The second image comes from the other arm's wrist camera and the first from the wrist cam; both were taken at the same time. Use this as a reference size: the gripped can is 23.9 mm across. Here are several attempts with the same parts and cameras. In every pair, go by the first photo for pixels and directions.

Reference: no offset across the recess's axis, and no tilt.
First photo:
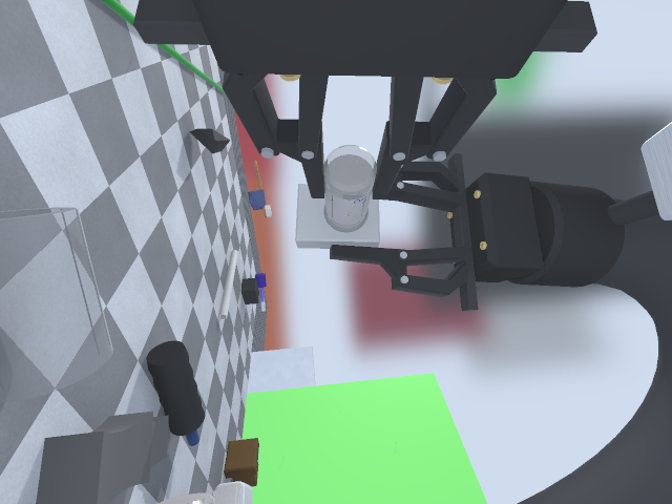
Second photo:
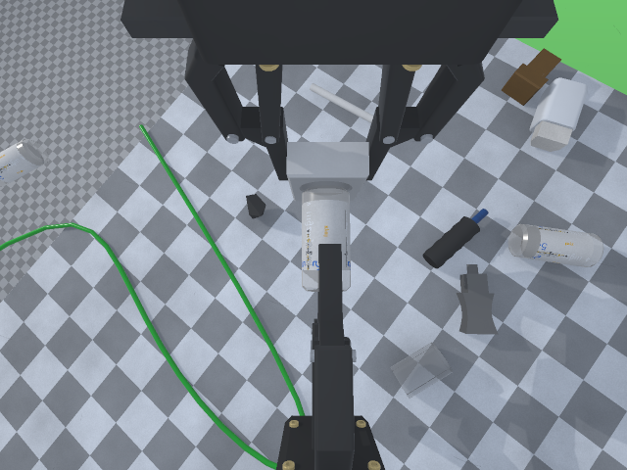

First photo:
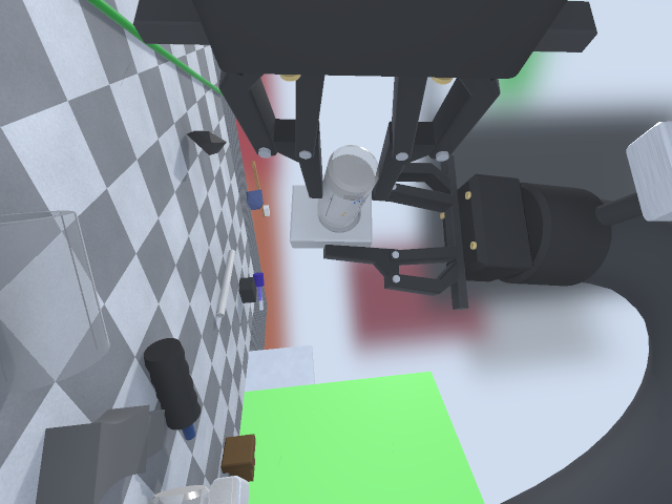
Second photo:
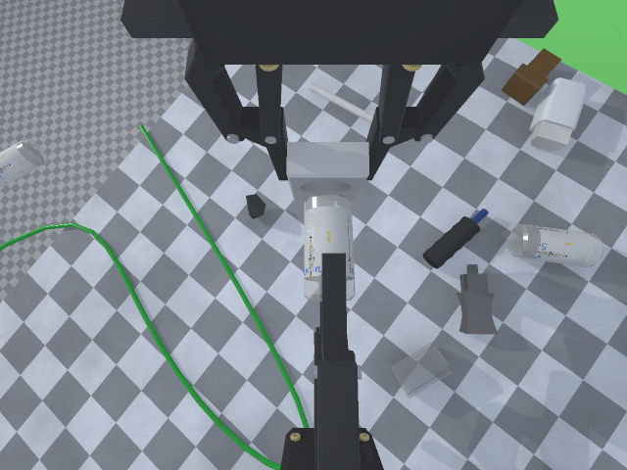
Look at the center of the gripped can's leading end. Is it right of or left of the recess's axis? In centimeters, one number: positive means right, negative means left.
-0.17

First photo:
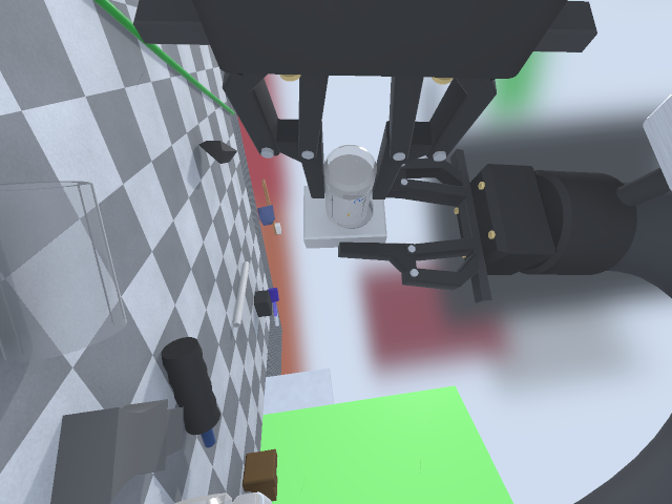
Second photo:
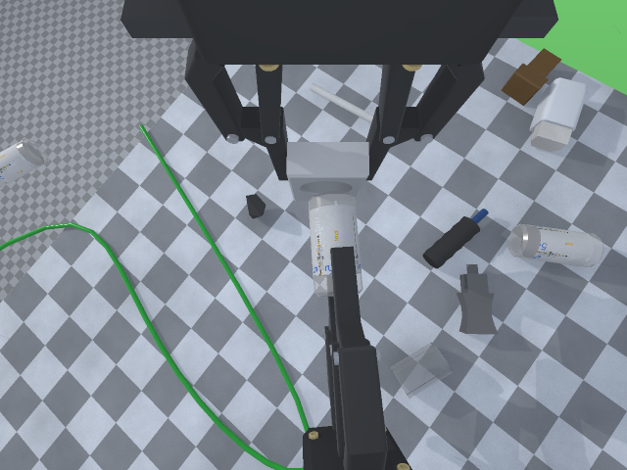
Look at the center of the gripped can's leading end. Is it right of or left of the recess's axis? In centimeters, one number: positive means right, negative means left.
-0.34

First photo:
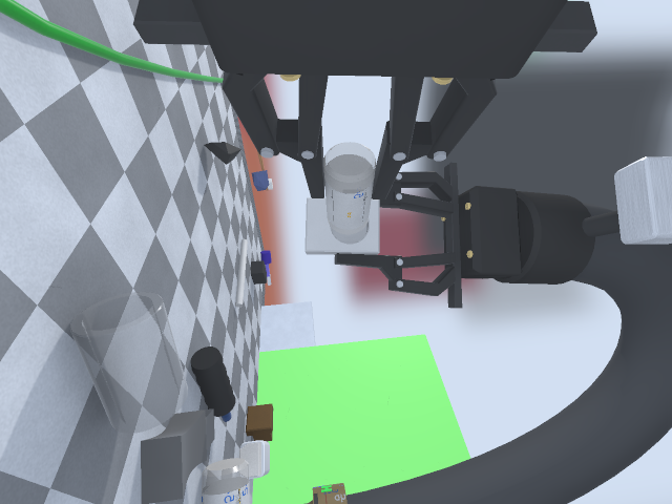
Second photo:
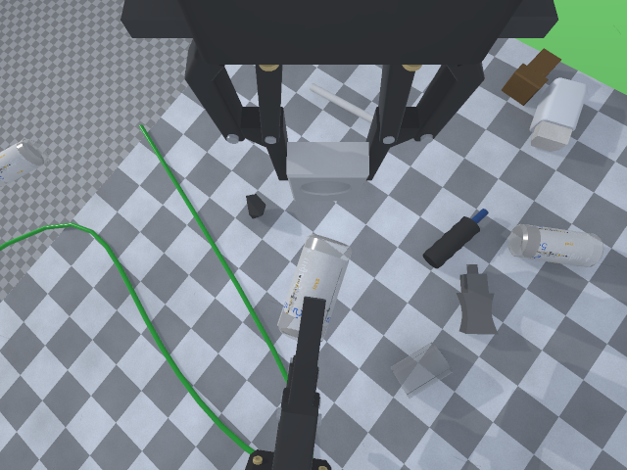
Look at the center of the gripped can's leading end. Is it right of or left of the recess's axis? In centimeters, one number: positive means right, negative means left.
-0.28

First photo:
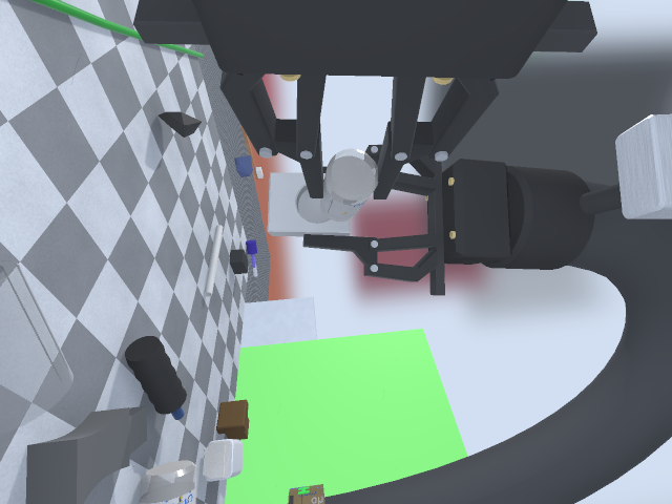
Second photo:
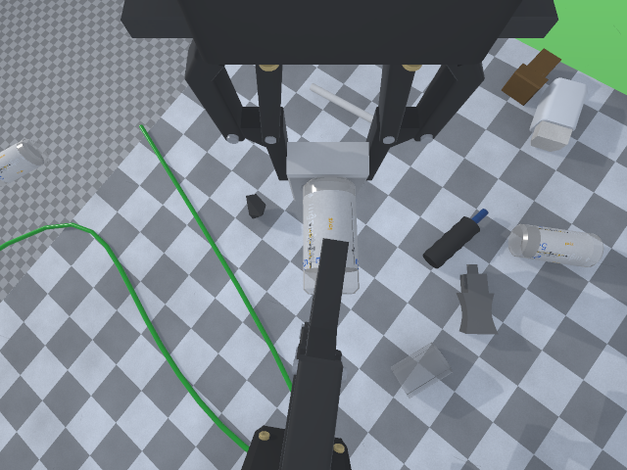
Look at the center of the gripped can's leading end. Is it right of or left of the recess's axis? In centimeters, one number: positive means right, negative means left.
1.31
